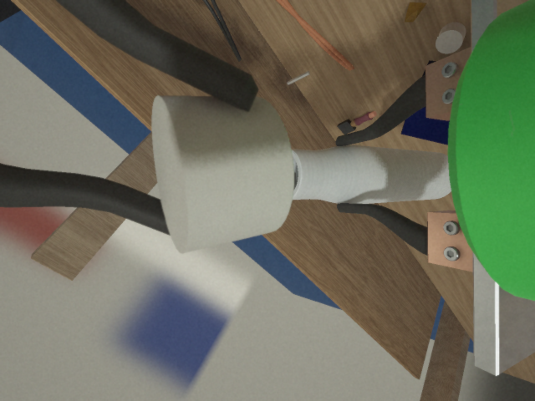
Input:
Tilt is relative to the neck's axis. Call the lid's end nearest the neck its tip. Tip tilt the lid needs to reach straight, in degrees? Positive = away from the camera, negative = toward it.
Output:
+3°
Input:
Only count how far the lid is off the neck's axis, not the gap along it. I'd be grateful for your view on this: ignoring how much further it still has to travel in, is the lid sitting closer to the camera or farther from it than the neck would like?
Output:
closer
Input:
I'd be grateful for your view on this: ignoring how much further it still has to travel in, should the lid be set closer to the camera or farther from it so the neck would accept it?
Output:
farther
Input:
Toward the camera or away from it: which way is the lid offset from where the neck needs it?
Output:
Toward
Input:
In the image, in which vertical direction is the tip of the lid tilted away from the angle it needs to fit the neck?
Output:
Up
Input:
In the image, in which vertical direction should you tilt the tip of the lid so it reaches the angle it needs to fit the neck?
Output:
Down
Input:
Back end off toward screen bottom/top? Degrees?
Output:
Toward screen bottom, 7°
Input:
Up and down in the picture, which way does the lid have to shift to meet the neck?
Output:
Down
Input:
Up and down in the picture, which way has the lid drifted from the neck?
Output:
Up
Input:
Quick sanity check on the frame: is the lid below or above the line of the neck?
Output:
Above
